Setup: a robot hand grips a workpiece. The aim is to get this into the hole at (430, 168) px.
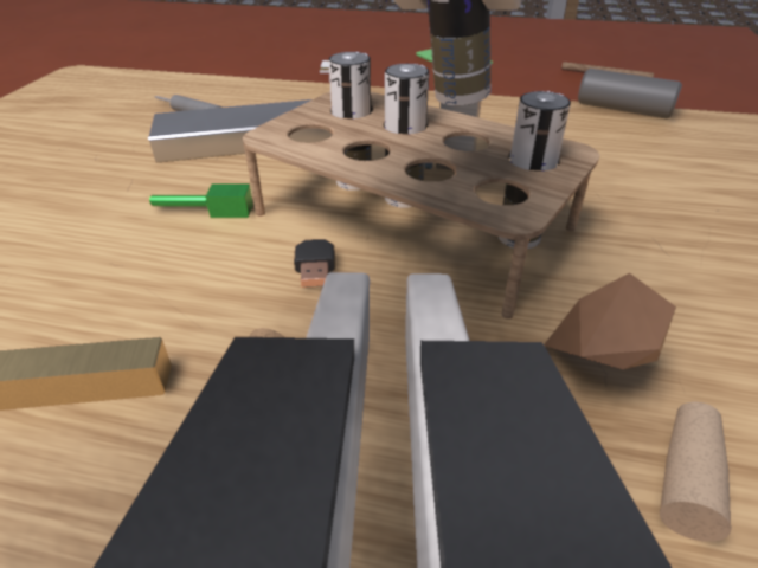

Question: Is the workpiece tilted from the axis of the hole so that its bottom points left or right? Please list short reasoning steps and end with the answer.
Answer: Bottom at (463, 93)
30 mm back along its center line: (458, 9)
If it were straight, that would be at (471, 7)
The difference has a component of 12.0 px left
At about 2.93 px/mm, that's 12.0 / 2.93 = 4.1 mm
Its top leans asin(4.1 / 30) = 8° that way, so its bottom points right
So: Right
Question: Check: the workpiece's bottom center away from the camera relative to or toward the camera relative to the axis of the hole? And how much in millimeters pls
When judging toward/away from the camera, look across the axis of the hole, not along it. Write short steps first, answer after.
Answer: Bottom at (463, 93), hole at (430, 168)
Gap along the axis ≈ 37.1 mm
Pushed straight in, it lands at (454, 180)
Its miss has a component of 10.8 px toward the camera
Scale that way ≈ 1.12 px/mm
Offset = 10.8 / 1.12 = 9.6 mm
So: Toward, 9.6 mm
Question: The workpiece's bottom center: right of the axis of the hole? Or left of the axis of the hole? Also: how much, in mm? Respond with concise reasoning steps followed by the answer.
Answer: Bottom at (463, 93), hole at (430, 168)
Gap along the axis ≈ 37.1 mm
Pushed straight in, it lands at (454, 180)
Its miss has a component of 25.5 px right
Scale that way ≈ 2.33 px/mm
Offset = 25.5 / 2.33 = 10.9 mm
So: Right, 10.9 mm
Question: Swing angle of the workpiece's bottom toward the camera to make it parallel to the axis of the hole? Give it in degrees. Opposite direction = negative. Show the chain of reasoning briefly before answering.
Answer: If it were straight, the workpiece would be seen about 70° from end-on
It's seen about 66° from end-on
Its top leans 70 - 66 = 4° toward the camera, so its bottom points away from the camera
So: 4
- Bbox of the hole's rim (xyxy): [405, 157, 455, 181]
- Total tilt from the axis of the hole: 9°
